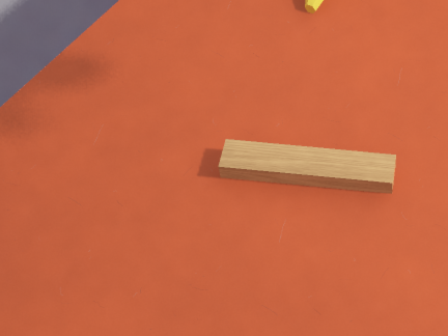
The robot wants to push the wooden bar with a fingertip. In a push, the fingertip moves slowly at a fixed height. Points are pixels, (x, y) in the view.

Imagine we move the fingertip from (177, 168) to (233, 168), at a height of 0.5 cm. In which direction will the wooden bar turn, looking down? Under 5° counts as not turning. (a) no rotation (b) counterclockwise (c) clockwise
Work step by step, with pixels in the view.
In the view, it goes mostly right.
The center of mass is at (308, 166).
The push's line passes through the center of mass.
Pushing right, through the center of mass, slides it with almost no turn.
Answer: a
